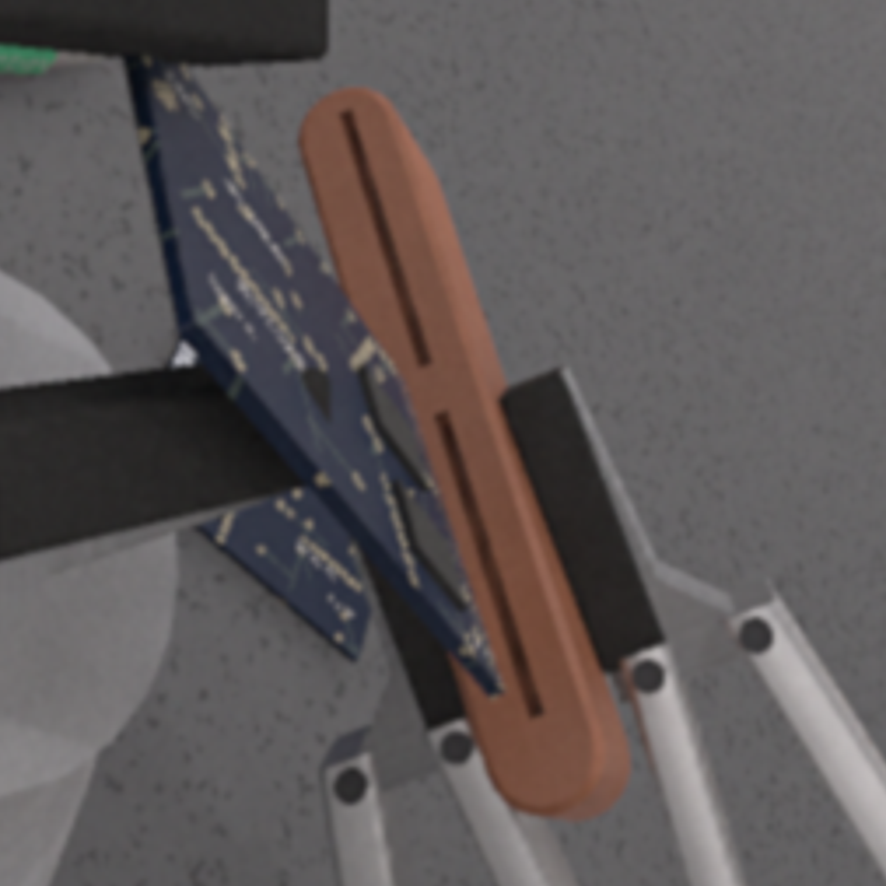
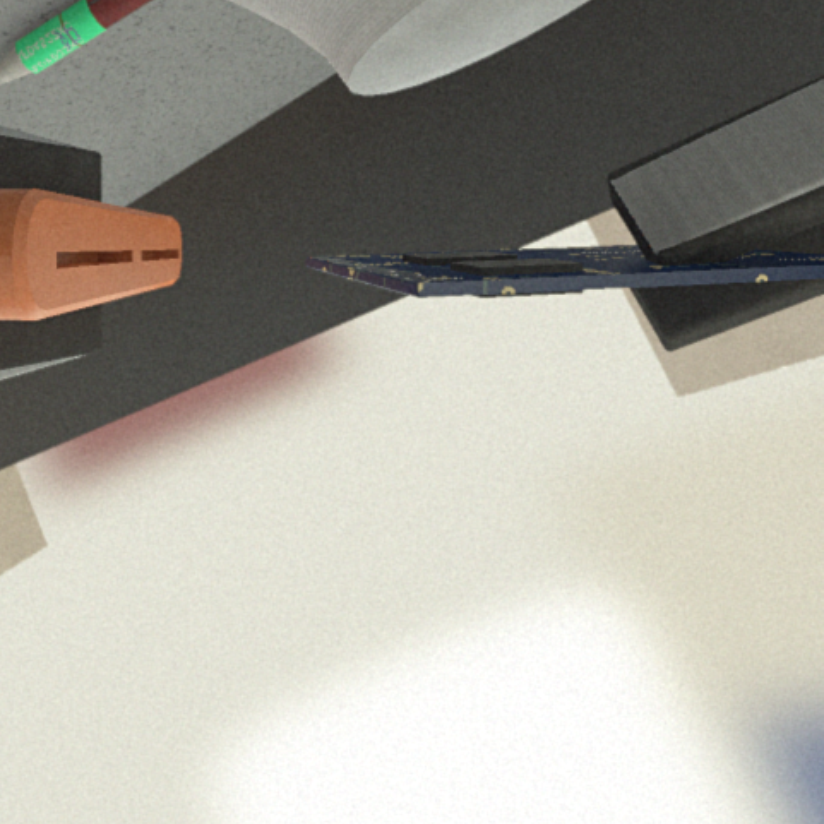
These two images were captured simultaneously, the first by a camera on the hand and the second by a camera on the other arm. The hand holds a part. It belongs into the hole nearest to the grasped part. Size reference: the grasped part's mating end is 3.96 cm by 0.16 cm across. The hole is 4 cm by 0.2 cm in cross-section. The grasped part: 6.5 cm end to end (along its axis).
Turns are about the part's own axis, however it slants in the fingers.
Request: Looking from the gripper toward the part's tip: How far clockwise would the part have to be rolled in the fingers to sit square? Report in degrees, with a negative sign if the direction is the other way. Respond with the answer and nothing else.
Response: 32
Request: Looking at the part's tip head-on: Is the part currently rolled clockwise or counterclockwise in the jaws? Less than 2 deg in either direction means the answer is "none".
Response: clockwise
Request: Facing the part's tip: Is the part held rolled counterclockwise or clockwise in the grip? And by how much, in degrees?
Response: clockwise, 32 deg
